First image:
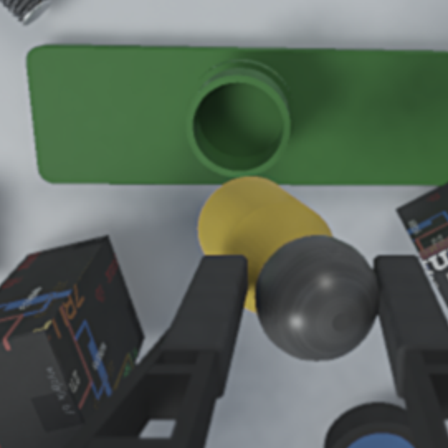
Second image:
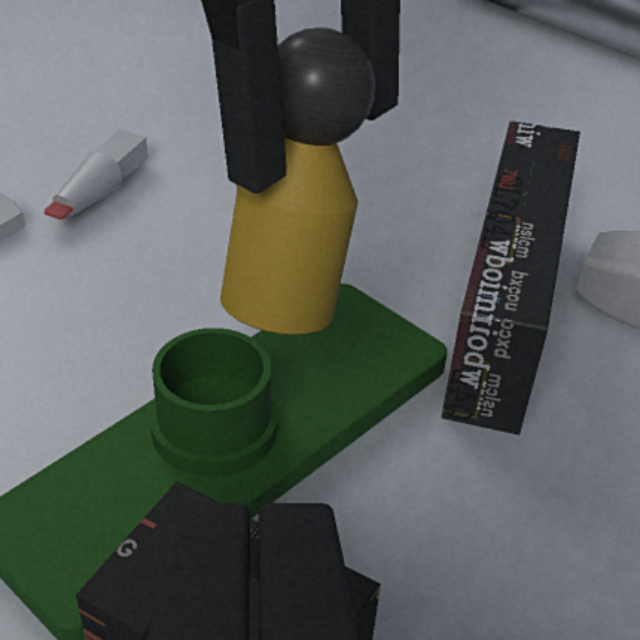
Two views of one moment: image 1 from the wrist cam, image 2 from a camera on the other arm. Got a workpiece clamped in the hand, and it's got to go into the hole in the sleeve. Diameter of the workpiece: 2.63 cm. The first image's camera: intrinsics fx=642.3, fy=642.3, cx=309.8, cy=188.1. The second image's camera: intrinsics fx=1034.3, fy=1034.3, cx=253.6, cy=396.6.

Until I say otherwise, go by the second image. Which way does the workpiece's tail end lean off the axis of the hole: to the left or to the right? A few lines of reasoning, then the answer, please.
Leading end at [276, 308]
50 mm back along its center line: [317, 90]
If it were straight, that would be at [279, 113]
The difference has a component of 40.7 px to the right
At about 4.99 px/mm, that's 40.7 / 4.99 = 8.2 mm
Its tail end leans asin(8.2 / 50) = 9° that way, so its leading end points to the left
=> right
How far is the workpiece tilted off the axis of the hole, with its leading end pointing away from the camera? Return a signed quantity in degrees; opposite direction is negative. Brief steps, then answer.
If it were straight, the workpiece would be seen about 49° from end-on
It's seen about 65° from end-on
Its tail end leans 65 - 49 = 16° further from the camera, so its leading end points nearer to the camera
=> -16
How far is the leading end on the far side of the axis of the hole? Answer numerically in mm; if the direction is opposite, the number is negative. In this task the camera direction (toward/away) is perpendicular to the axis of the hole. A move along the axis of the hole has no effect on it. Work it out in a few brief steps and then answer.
The second image: leading end at [276, 308], hole at [211, 367]
The first image: leading end at [247, 225], hole at [238, 127]
Let g be the gap along the axis, d the offset away from the second image's camera, and s the offset to the right in the second image
s ≈ 15.9 mm
In the second image it looks 12.9 mm out along the axis: 0.72 g + 0.69 d - 0.03 s = 12.9
In the first image it looks 24.1 mm out along the axis: 0.22 g - 0.86 d + 0.46 s = 24.1
Solving: g = 29.9 mm, d = -11.9 mm
=> -11.9
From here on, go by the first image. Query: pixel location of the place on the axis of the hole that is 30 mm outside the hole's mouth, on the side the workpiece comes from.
[231, 153]
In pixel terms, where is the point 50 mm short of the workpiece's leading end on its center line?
[315, 296]
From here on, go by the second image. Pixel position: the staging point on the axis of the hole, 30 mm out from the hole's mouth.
[207, 276]
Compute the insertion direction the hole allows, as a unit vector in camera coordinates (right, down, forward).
[0.00, 0.70, 0.72]
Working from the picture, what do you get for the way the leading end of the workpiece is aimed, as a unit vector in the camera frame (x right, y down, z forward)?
[-0.16, 0.85, 0.50]
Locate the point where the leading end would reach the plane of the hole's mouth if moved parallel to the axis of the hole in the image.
[274, 399]
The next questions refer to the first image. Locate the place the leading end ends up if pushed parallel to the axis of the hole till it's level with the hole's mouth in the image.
[251, 190]
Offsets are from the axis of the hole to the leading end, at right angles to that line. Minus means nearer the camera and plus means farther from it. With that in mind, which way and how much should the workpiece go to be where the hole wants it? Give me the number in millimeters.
-18.6 mm
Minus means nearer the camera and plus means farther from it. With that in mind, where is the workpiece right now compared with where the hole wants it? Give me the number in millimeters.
+18.6 mm
